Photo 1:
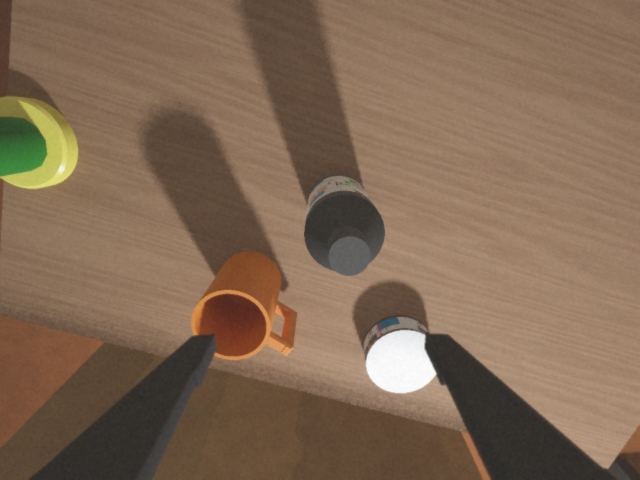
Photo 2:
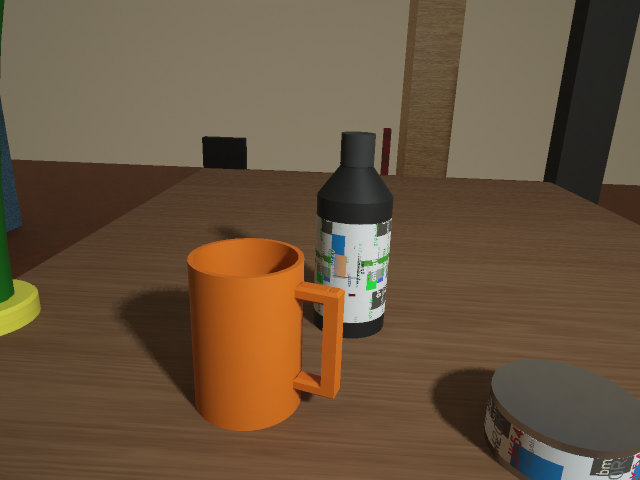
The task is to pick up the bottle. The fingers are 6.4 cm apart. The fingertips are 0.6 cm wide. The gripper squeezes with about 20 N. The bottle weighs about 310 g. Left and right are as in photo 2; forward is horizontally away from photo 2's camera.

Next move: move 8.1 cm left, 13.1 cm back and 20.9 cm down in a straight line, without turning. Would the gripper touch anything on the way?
No.
